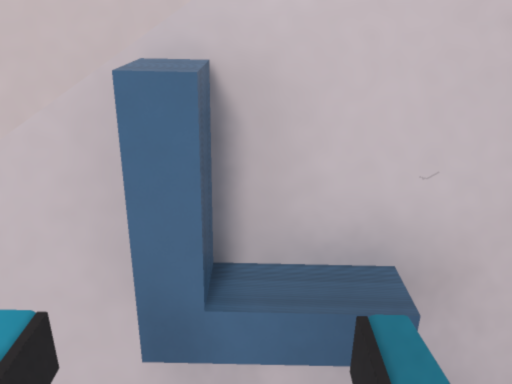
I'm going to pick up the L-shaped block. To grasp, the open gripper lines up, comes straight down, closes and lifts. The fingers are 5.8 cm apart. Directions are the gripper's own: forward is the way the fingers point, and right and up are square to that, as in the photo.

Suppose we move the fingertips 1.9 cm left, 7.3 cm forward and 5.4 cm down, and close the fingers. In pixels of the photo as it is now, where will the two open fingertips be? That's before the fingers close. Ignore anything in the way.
[110, 319] and [256, 321]

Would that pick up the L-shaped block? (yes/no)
no
